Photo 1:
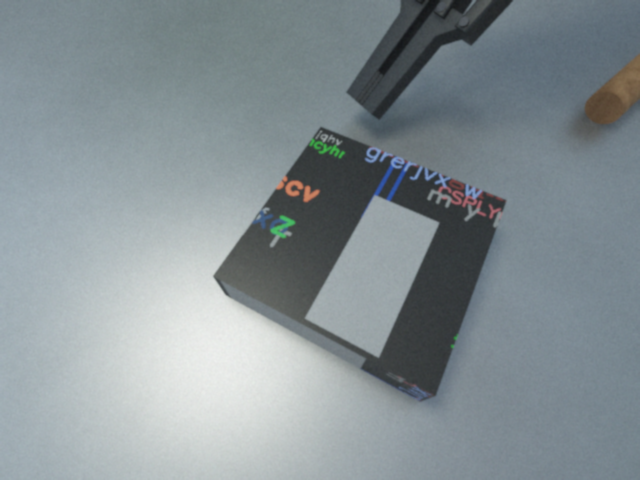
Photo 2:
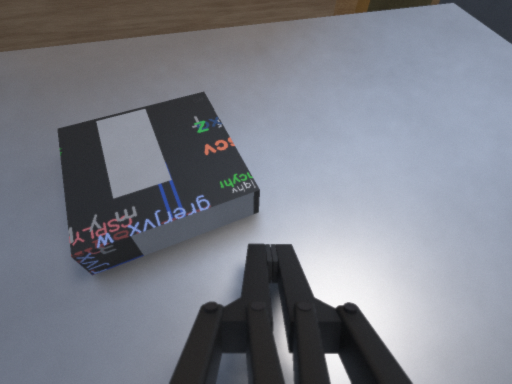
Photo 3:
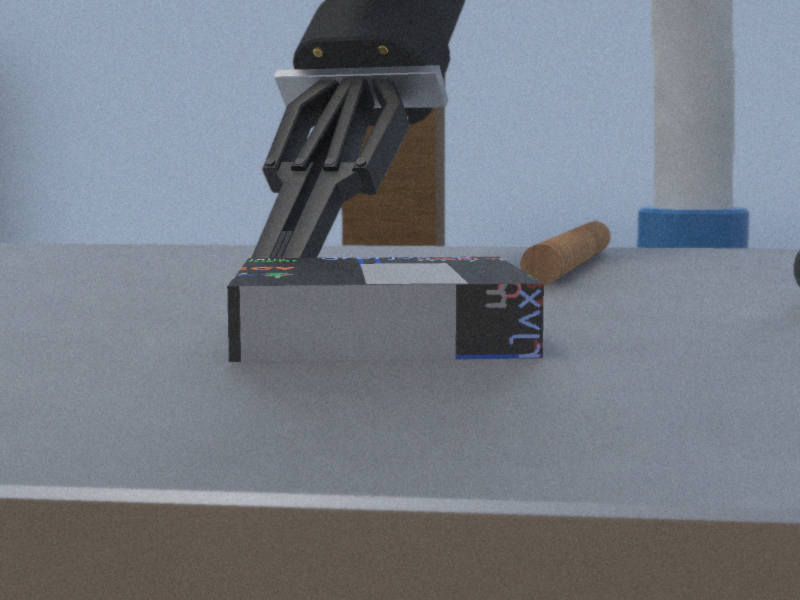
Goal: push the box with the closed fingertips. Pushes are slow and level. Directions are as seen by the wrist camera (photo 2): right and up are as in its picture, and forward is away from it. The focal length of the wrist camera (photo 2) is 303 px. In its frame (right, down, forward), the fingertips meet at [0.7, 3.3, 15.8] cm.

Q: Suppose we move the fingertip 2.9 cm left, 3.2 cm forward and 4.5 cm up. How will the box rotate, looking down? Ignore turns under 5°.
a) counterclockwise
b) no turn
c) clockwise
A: a
